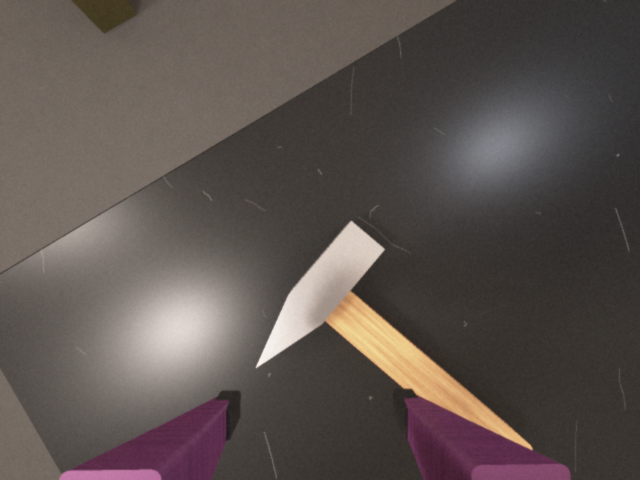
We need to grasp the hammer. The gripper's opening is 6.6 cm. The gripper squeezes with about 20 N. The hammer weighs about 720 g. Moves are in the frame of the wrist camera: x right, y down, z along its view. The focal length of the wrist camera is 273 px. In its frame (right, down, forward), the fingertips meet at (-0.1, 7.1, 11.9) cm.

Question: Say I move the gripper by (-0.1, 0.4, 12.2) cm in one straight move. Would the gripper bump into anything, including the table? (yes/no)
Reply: yes
